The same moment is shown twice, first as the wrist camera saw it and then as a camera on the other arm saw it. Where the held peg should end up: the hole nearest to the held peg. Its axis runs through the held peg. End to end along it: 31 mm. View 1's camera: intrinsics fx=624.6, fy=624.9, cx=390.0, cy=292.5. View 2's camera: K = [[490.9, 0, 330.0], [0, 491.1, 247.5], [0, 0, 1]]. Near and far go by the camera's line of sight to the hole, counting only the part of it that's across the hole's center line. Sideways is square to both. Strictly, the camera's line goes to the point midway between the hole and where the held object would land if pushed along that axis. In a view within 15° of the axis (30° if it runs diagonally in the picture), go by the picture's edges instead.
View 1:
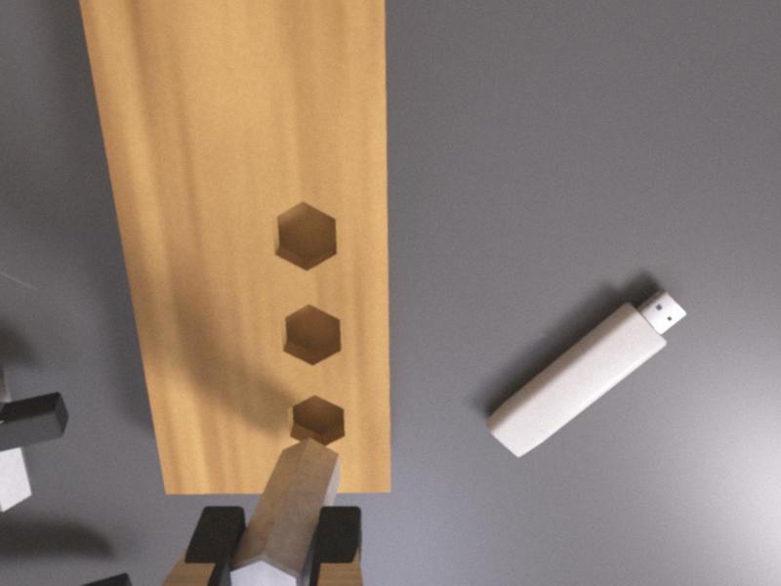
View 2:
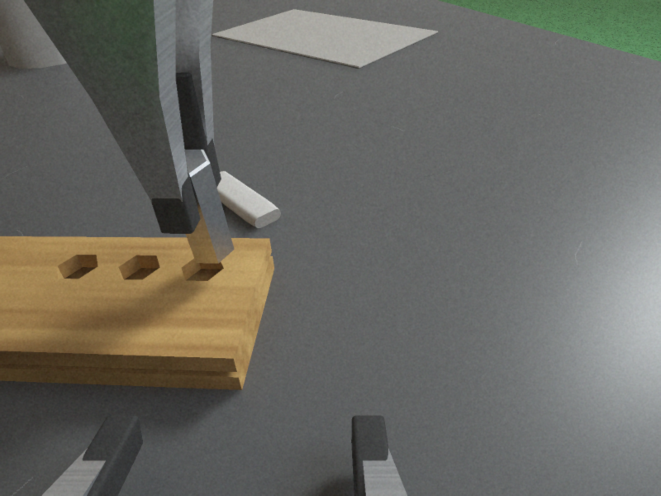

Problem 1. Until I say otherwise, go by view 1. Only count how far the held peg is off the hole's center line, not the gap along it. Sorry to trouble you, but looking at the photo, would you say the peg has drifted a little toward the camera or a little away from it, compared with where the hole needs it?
away
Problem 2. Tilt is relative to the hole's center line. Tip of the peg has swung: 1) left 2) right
2
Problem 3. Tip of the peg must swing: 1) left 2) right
1
